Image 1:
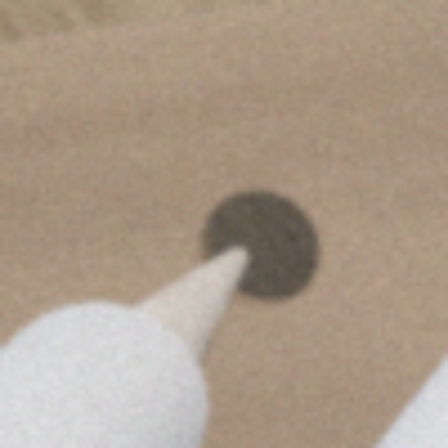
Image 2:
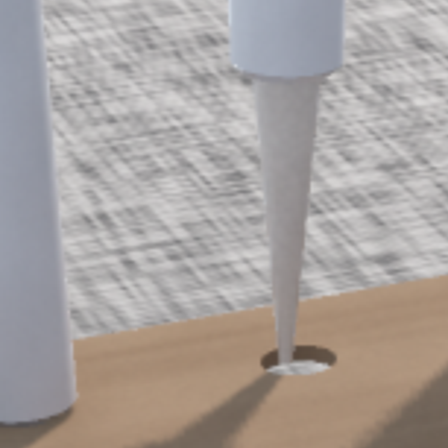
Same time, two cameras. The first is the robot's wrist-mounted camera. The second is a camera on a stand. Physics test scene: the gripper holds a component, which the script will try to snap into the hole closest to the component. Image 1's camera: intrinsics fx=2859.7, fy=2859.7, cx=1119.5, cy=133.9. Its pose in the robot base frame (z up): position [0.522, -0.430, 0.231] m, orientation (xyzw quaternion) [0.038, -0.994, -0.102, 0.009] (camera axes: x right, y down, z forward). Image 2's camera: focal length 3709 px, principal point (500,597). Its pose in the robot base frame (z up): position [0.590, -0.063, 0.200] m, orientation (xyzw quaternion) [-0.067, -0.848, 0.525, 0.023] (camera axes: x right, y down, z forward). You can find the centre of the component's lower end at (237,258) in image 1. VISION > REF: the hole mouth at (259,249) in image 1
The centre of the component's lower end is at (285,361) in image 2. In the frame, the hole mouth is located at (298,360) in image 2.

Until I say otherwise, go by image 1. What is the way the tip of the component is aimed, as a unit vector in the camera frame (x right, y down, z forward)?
[-0.07, -0.20, 0.98]
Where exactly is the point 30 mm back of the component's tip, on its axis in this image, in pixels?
(98,406)
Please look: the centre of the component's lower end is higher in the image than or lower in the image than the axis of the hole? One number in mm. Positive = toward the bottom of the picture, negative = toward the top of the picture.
0.5
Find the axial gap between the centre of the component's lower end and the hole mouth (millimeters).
0.2 mm
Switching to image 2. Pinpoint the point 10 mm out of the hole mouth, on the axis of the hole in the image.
(292,260)
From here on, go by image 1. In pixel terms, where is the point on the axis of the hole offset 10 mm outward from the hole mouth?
(209,292)
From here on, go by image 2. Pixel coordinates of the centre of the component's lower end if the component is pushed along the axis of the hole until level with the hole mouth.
(285,363)
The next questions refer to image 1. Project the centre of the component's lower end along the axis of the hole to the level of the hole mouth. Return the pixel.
(238,257)
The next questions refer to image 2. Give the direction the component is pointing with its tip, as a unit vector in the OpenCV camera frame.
[-0.03, 0.90, 0.44]
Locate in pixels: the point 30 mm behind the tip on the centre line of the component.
(286,53)
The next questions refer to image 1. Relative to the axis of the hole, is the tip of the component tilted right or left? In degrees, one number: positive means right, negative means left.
-4
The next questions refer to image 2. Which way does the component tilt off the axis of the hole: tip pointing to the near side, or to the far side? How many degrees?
Near side, 1°
